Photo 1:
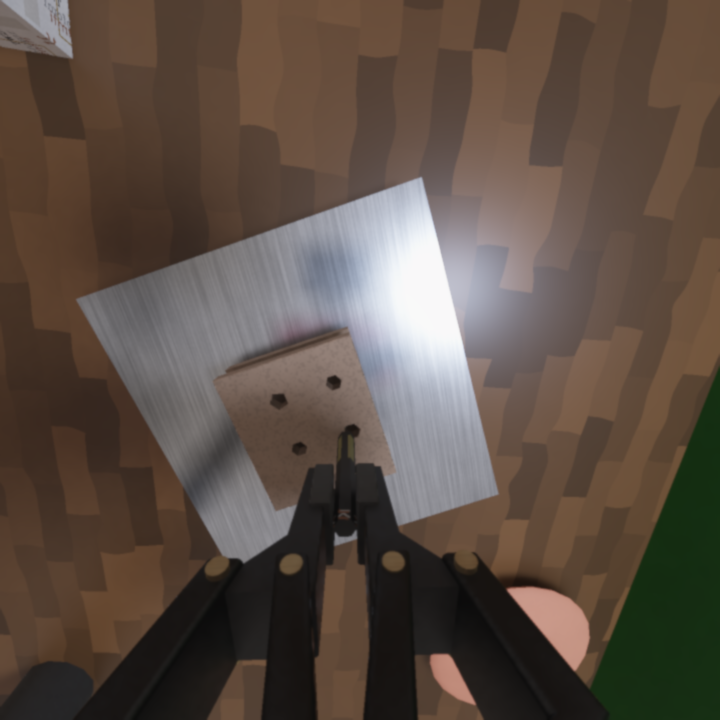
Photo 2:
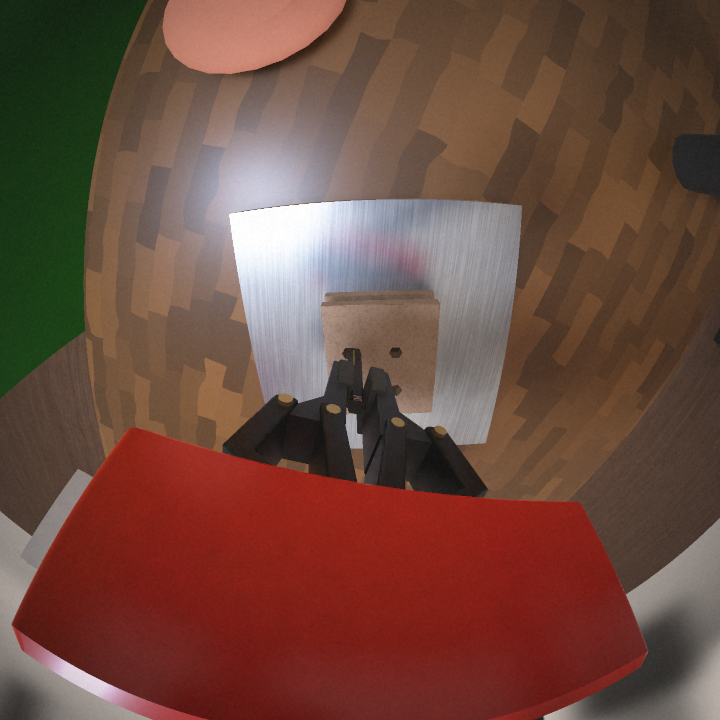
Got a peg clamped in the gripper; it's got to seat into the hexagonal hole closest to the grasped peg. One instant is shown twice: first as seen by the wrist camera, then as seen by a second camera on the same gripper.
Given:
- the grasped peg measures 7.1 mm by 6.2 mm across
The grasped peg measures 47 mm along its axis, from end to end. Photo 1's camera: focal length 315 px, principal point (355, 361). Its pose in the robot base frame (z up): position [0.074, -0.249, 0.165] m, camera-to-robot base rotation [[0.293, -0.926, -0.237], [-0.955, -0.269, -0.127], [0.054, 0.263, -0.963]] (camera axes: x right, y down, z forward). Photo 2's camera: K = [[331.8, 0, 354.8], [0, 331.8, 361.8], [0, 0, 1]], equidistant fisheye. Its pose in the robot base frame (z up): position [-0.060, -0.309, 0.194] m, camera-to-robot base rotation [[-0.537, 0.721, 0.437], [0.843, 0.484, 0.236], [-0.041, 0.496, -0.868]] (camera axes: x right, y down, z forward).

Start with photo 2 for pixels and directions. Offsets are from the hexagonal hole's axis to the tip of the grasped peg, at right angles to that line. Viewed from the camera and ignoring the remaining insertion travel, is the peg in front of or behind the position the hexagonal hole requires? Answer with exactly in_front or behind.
in_front
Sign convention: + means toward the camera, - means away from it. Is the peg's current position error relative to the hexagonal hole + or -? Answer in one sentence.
The error is +.
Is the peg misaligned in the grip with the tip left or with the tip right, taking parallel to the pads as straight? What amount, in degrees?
0 degrees
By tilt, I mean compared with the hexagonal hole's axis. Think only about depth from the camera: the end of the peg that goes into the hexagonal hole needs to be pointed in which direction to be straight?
Toward the camera
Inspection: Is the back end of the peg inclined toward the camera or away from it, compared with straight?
The back end is inclined 3° toward the camera.
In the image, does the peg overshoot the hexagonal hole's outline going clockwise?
Yes.
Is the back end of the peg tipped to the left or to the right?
right
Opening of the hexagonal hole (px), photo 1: (352, 431)
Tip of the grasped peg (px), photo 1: (346, 437)
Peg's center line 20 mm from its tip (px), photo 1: (345, 467)
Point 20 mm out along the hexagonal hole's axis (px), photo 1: (354, 457)
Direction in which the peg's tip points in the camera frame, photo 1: [-0.02, -0.31, 0.95]
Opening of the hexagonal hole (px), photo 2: (349, 353)
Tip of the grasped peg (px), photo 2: (354, 353)
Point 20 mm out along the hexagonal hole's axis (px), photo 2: (346, 374)
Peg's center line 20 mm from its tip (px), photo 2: (354, 372)
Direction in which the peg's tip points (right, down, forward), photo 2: [-0.01, -0.46, 0.89]
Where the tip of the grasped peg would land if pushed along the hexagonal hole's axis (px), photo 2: (354, 352)
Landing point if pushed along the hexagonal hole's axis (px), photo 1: (346, 435)
